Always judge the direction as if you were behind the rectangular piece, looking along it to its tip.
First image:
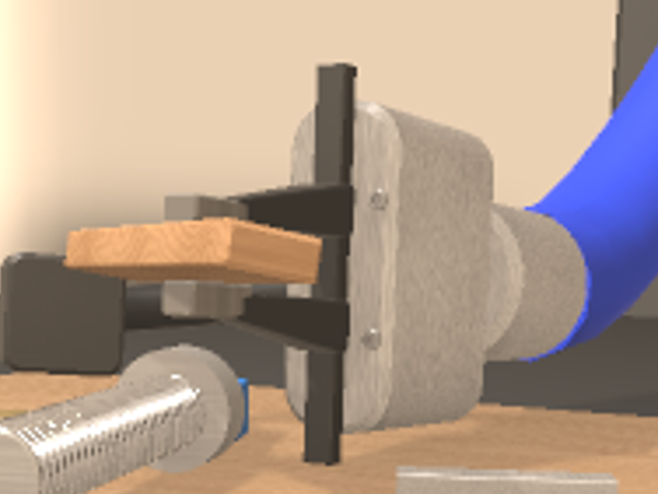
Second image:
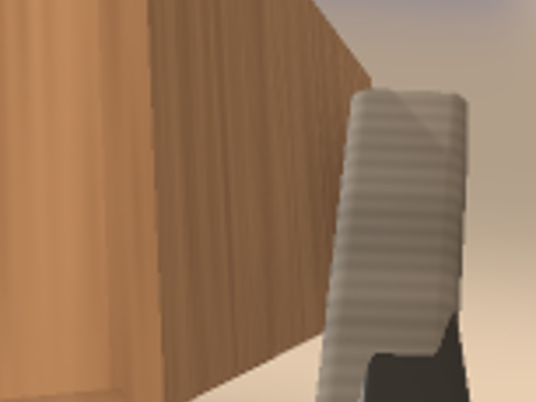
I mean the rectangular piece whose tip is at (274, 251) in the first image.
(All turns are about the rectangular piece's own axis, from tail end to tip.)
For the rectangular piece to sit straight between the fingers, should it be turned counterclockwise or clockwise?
Clockwise
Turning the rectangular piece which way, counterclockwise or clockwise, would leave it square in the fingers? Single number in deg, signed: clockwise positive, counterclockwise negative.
7
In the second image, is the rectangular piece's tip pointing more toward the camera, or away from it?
Away
